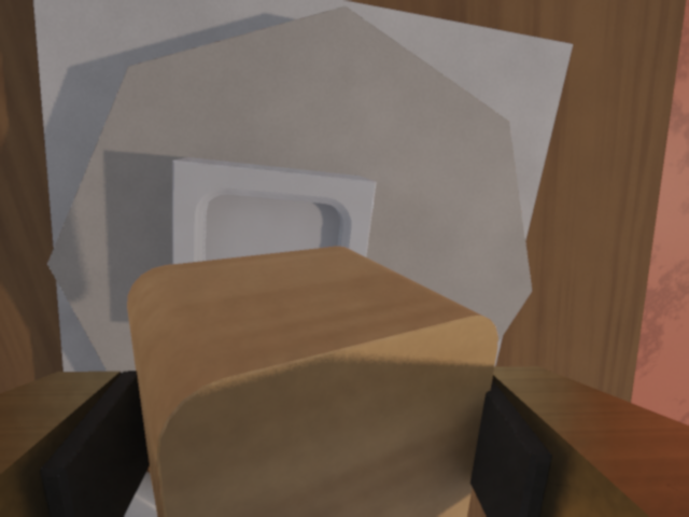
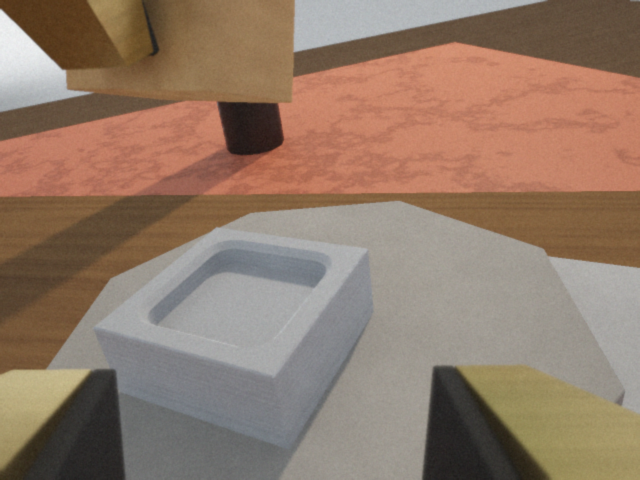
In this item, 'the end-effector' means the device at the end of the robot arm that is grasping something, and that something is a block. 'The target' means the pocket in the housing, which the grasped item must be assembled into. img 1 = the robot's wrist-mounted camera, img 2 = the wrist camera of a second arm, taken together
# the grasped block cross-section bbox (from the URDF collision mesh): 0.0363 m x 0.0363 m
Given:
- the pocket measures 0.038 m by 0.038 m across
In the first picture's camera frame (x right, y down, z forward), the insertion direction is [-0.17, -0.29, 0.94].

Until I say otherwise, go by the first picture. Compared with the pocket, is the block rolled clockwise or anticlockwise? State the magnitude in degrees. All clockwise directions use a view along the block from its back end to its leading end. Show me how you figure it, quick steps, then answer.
Across its leading end, its midline runs from [138, 391] to [356, 338]
Matched to the pocket, that would run from [137, 381] to [355, 345]
So it's rolled about 5° anticlockwise
Answer: Anticlockwise, 5°
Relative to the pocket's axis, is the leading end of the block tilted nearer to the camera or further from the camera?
Nearer
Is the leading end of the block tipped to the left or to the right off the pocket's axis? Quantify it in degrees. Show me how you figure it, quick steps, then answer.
Leading end at [261, 361]
20 mm back along its center line: [316, 438]
If it were straight, that would be at [259, 446]
The difference has a component of 57.6 px to the right
At about 8.4 px/mm, that's 57.6 / 8.4 = 6.9 mm
Its back end leans asin(6.9 / 20) = 20° that way, so its leading end points to the left
Answer: Left, 20°
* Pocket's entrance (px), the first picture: [272, 268]
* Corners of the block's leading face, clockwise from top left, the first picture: [121, 269], [362, 242], [351, 420], [151, 490]
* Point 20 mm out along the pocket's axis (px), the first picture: [273, 292]
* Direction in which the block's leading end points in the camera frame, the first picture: [-0.50, -0.30, 0.82]
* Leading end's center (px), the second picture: [187, 96]
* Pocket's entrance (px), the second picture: [238, 285]
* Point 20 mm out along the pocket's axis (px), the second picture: [222, 218]
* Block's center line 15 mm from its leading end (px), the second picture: [186, 22]
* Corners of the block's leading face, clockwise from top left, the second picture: [54, 88], [212, 91], [299, 103], [171, 100]
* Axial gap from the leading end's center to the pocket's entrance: 51.1 mm
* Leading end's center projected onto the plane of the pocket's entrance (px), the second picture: [235, 290]
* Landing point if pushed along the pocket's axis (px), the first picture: [263, 270]
